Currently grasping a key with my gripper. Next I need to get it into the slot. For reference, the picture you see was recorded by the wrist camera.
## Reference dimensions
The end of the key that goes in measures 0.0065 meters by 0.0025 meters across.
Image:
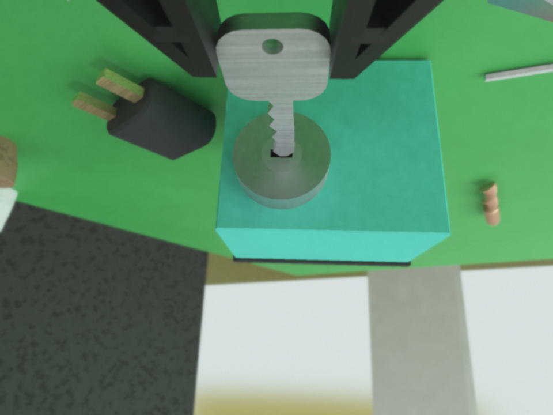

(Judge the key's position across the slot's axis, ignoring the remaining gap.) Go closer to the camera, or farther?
Farther.

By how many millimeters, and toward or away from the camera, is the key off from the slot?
1.3 mm toward the camera.

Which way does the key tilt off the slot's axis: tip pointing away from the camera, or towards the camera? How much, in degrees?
0°

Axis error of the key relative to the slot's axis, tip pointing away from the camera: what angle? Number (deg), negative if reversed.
0

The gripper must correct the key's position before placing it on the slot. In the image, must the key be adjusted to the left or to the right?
To the left

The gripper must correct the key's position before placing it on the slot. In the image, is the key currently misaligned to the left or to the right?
To the right

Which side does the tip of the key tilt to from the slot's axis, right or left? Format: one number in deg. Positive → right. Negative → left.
1
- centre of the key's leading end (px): (283, 152)
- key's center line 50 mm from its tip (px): (271, 23)
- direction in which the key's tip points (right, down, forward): [0.06, 0.31, 0.95]
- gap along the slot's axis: 3.1 mm
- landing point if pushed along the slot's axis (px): (283, 157)
